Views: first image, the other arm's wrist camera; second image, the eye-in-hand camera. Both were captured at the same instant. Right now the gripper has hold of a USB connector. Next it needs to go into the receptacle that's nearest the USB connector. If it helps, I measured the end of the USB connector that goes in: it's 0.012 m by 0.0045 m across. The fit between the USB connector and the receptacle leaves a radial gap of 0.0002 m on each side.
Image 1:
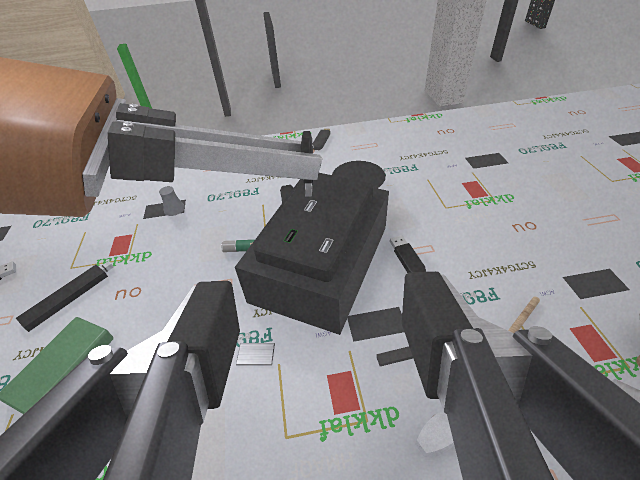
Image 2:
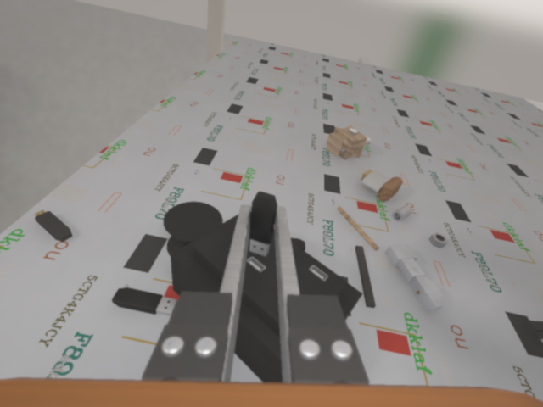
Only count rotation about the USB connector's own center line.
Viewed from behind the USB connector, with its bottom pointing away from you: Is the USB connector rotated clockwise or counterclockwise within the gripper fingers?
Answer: clockwise
